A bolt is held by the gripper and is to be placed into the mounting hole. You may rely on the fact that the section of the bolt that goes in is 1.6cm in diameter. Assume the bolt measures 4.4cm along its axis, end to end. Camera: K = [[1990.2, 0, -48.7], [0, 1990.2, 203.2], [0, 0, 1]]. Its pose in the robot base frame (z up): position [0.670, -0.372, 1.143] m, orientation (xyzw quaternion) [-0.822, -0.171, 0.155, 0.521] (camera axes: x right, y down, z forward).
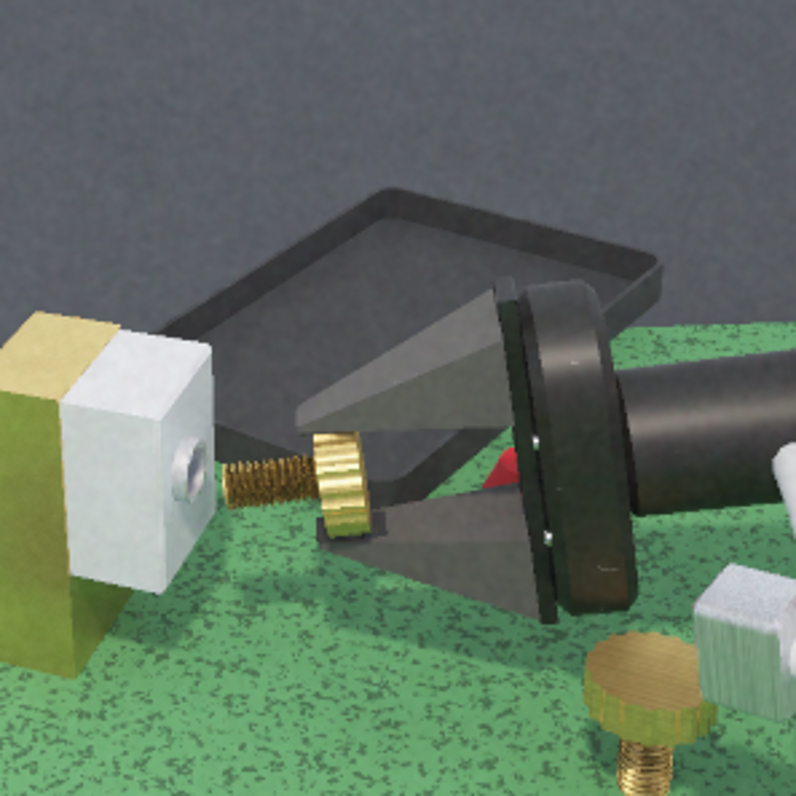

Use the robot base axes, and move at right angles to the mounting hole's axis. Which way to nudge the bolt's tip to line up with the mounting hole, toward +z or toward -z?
+z
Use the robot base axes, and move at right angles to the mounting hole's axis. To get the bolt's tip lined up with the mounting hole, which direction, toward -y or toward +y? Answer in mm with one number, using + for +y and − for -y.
-0.5
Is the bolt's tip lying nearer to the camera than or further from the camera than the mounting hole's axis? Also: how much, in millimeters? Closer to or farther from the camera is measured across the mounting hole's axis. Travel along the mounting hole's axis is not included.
Hard to tell from this view: probably between 1.0 mm further and 13.0 mm further. A closer look or another angle would help.
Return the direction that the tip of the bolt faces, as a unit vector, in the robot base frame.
[-0.94, -0.30, -0.15]
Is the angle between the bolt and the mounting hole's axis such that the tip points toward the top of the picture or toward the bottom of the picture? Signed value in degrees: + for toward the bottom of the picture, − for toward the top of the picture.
+17
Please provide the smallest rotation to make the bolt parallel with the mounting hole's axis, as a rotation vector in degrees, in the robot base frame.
[0, 9, -18]
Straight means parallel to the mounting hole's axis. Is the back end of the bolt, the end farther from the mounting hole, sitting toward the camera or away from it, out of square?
Away from it
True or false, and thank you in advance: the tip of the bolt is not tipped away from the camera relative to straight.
True
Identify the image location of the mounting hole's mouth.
(196, 471)
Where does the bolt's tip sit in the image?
(225, 487)
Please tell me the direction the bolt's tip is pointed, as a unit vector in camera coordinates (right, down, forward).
[-0.96, 0.14, 0.23]
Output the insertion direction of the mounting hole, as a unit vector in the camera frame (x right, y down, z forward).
[-0.89, -0.12, 0.43]
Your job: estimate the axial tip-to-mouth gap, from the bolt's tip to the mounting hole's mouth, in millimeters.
9.7
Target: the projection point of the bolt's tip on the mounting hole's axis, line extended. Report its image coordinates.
(224, 476)
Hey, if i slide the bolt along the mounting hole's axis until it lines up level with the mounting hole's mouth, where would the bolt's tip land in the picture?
(197, 482)
